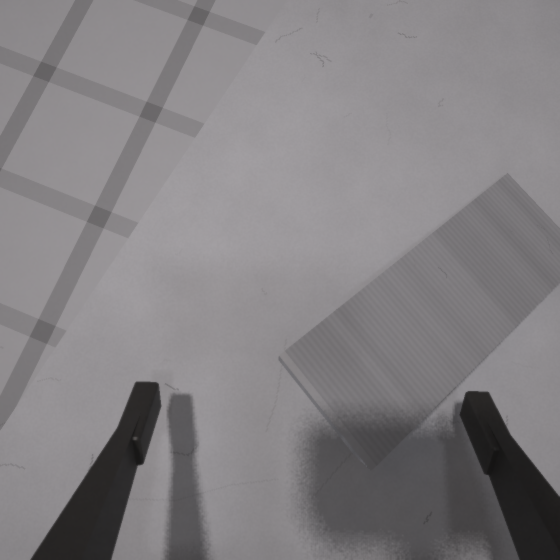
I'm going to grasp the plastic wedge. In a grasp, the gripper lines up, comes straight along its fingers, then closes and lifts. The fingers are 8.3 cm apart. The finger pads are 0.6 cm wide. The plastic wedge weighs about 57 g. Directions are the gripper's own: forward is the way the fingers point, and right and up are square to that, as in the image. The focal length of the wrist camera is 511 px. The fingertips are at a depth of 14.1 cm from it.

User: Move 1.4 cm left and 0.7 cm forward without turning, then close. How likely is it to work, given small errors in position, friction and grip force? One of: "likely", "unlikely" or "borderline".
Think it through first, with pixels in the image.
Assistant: Open fingertips: (116, 375) and (404, 384)
Their height above the table: 1.9 cm
Way in: a finger hits the plastic wedge at (414, 427).
Answer: unlikely

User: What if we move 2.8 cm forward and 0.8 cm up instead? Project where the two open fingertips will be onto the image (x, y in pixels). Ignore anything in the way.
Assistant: (177, 314) and (440, 322)
